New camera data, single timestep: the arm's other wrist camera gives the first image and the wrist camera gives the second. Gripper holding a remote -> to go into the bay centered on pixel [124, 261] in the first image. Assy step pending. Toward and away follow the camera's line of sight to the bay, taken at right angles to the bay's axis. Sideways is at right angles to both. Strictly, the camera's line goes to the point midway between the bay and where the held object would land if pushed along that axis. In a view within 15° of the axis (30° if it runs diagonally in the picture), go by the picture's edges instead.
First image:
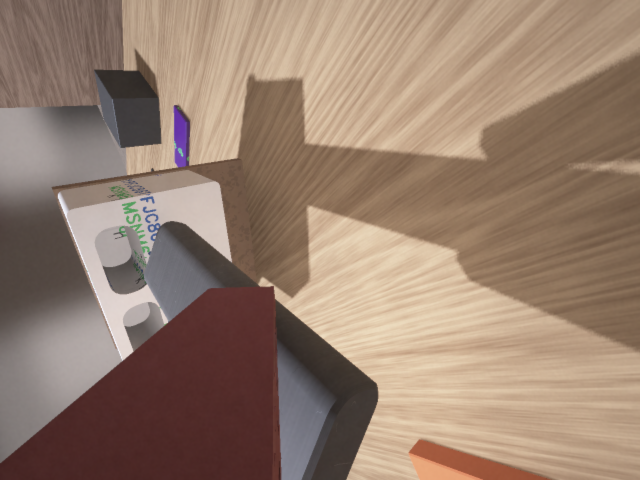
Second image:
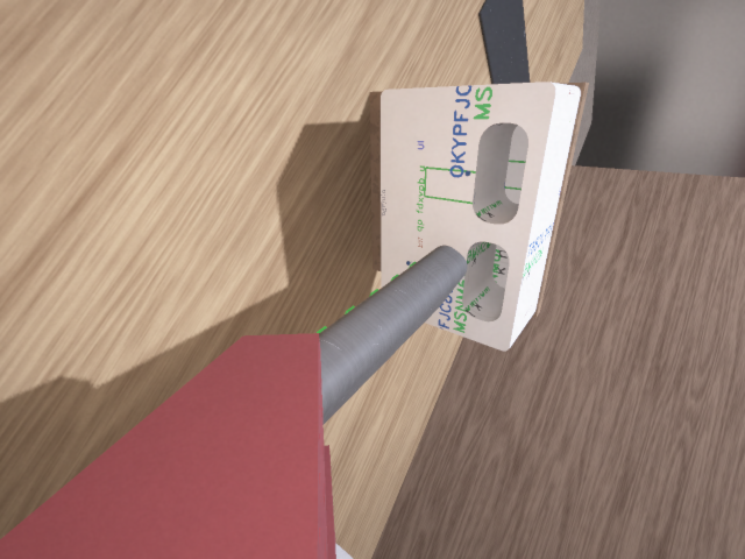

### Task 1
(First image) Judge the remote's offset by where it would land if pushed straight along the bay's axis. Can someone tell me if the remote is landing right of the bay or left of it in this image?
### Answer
It's landing right of it.
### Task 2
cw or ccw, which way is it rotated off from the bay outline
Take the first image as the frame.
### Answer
cw
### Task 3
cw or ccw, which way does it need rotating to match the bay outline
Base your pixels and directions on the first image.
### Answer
ccw
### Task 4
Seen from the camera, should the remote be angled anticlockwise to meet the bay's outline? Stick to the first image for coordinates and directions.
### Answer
Yes
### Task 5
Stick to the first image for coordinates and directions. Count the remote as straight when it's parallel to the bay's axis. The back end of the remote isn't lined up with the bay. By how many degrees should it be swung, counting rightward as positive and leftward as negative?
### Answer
+3°
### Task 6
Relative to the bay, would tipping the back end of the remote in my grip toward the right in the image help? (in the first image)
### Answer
Yes
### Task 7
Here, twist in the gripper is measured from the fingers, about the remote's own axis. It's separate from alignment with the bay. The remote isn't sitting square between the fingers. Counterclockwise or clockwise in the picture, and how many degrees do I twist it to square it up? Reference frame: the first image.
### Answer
Counterclockwise, 29°
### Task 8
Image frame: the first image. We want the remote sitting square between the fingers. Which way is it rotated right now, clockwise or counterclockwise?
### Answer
Right now it's rotated clockwise, by 29°.
